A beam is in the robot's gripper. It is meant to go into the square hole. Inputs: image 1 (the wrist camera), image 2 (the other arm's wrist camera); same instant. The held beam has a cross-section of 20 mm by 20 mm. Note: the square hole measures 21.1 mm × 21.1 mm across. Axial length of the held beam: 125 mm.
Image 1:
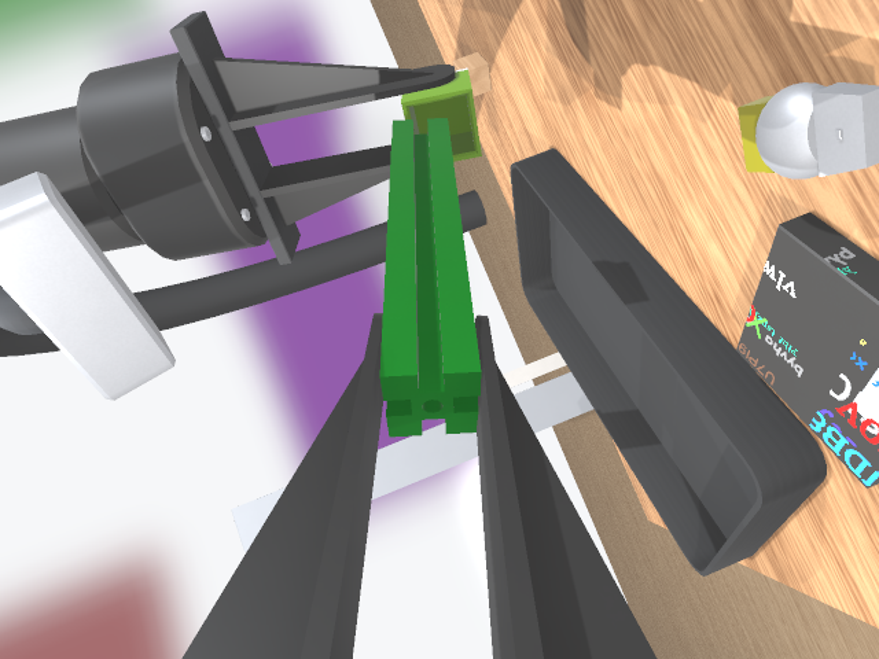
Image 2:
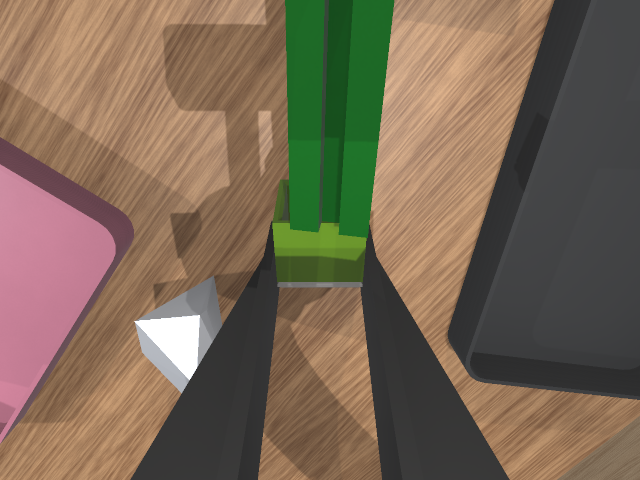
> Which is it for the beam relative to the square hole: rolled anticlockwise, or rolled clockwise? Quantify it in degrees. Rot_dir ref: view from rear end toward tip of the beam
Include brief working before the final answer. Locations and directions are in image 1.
Across its tip, its midline runs from x=395, y=146 to x=448, y=144
Matched to the square hole, that would run from x=395, y=150 to x=447, y=140
So it's rolled about 9° clockwise
So: Clockwise, 9°

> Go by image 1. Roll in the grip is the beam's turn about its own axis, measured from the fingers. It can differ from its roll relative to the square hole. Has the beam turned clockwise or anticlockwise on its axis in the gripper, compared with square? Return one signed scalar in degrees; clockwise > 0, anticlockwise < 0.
-3

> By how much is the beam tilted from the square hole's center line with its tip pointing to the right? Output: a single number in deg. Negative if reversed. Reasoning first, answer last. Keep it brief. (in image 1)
Tip at x=421, y=145
50 mm back along its center line: x=424, y=216
If it were straight, that would be at x=421, y=213
The difference has a component of 2.8 px to the right
At about 3.25 px/mm, that's 2.8 / 3.25 = 0.9 mm
Its rear end leans asin(0.9 / 50) = 1° that way, so its tip points to the left
So: -1

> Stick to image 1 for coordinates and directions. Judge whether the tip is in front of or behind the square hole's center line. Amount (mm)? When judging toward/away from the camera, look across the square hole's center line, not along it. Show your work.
Image 1: tip at x=421, y=145, square hole at x=442, y=130
Image 2: tip at x=333, y=213, square hole at x=319, y=199
Let g be the gap along the axis, d the offset away from image 1's camera, and s the offset to the right in image 1
s ≈ -8.1 mm
In image 1 it looks 4.6 mm out along the axis: 0.37 g + 0.93 d + 0.05 s = 4.6
In image 2 it looks -3.9 mm out along the axis: 0.87 g - 0.08 d + 0.49 s = -3.9
Solving: g = 0.6 mm, d = 5.2 mm
So: Behind, 5.2 mm

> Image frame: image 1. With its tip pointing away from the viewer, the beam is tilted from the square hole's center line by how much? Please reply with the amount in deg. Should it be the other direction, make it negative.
-1

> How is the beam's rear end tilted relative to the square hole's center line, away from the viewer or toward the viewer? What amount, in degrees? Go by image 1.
Away, 1°
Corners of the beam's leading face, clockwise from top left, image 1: x=392, y=120, x=447, y=117, x=448, y=168, x=397, y=171
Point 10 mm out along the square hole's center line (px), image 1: x=443, y=141
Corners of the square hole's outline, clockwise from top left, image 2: x=286, y=182, x=353, y=182, x=358, y=218, x=281, y=218
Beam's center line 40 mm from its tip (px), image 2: x=341, y=56
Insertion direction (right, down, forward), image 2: [0.00, 0.81, 0.58]
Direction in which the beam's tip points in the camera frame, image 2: [-0.02, 0.82, 0.57]
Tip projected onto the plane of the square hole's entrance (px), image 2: x=333, y=215
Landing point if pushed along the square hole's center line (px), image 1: x=421, y=144
